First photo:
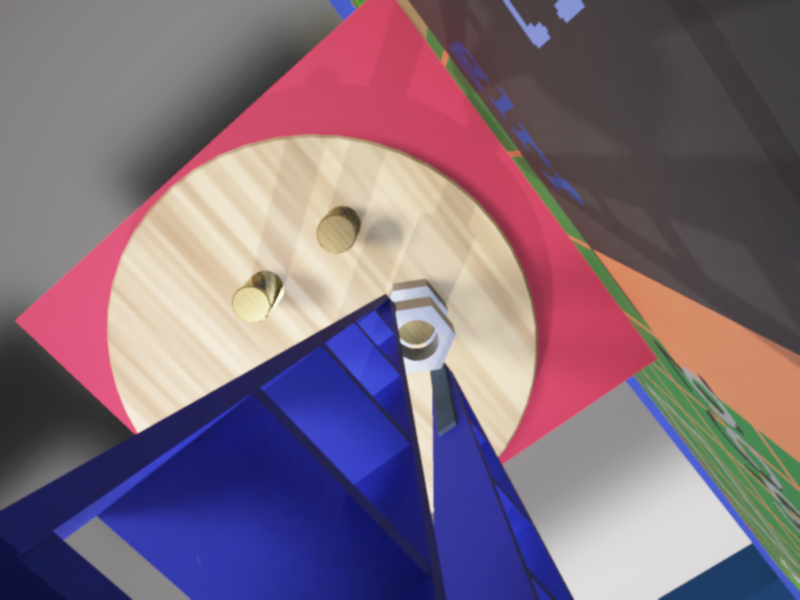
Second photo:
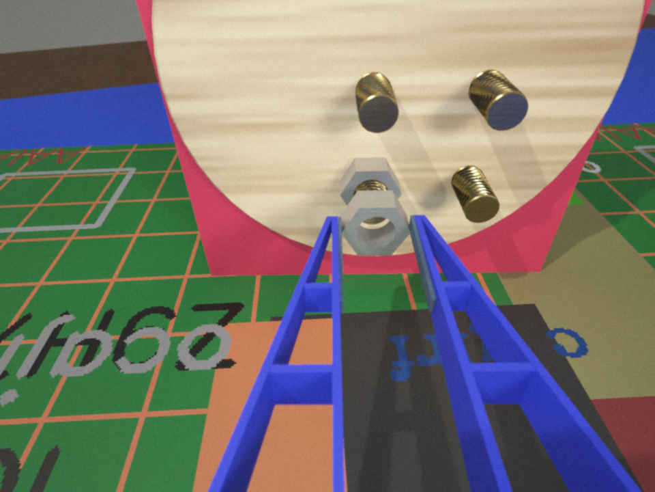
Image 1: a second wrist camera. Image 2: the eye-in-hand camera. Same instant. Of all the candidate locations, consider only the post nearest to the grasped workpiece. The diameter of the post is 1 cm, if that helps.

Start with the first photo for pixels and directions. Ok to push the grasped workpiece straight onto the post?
Yes. It's lined up and straight, so push it straight on.
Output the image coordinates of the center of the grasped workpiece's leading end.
(416, 328)
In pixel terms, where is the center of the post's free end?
(415, 327)
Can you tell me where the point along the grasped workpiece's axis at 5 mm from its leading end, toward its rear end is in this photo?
(416, 335)
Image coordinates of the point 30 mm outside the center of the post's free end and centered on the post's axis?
(419, 376)
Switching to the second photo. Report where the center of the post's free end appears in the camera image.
(373, 211)
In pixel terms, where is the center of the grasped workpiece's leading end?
(373, 214)
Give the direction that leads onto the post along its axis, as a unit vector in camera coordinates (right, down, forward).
[0.01, -0.63, 0.78]
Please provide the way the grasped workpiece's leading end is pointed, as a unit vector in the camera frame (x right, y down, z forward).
[0.01, -0.63, 0.78]
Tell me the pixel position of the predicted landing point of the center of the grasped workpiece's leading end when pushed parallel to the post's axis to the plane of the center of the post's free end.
(373, 212)
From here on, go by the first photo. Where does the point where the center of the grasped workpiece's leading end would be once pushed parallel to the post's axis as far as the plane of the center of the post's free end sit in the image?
(415, 327)
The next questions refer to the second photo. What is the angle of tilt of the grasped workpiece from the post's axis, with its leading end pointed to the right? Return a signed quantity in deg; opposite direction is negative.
0
